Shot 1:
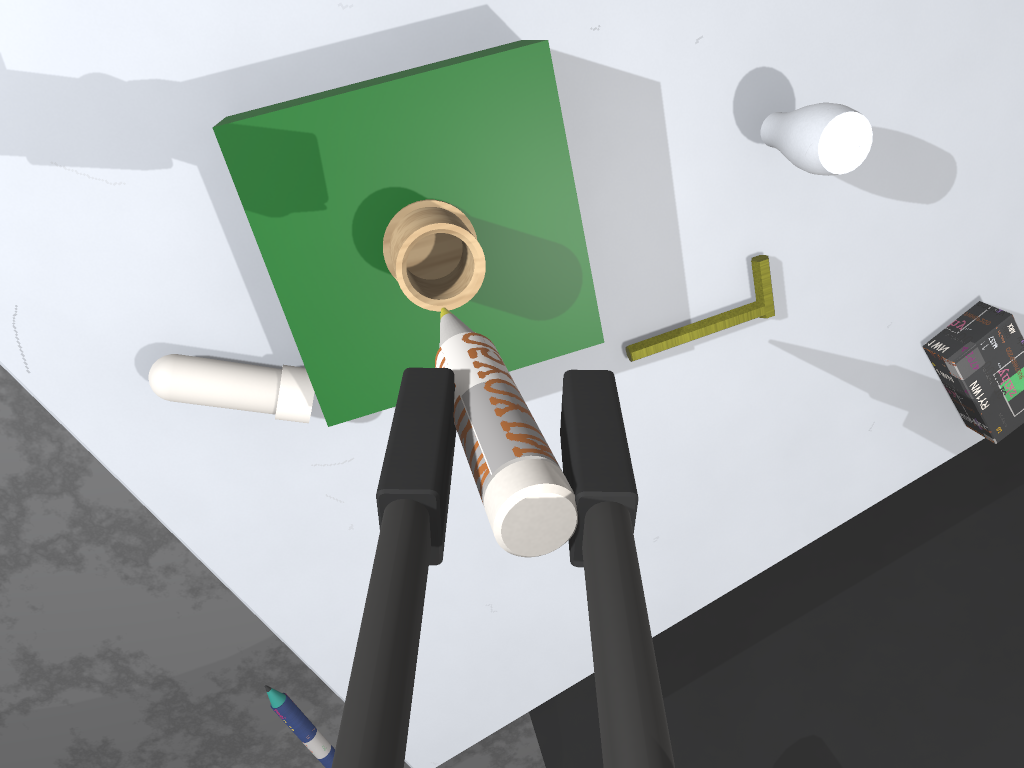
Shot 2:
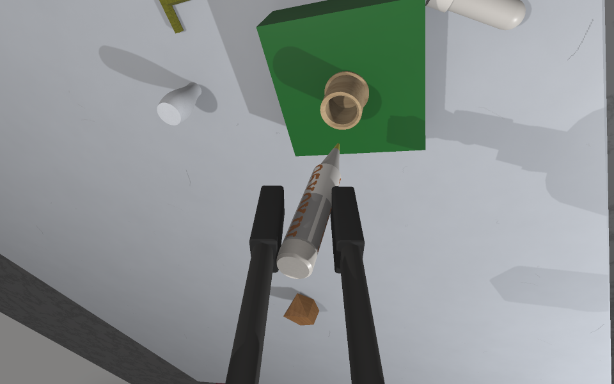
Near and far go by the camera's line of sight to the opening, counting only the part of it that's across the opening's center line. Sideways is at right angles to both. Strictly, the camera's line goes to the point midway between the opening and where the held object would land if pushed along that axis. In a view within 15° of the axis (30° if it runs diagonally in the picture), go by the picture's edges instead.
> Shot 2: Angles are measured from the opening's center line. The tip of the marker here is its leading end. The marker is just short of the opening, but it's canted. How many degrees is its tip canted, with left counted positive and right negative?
-2°
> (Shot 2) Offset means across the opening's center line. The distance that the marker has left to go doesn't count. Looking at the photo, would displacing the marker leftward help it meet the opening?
Yes
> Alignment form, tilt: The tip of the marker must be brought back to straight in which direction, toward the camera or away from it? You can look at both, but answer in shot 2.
The tip must be brought back 4° toward the camera.
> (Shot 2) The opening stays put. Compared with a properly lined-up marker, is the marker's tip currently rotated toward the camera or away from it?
The tip is rotated 4° away from the camera.
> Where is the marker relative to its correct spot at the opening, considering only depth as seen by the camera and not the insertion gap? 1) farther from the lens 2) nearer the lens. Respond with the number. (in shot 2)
2
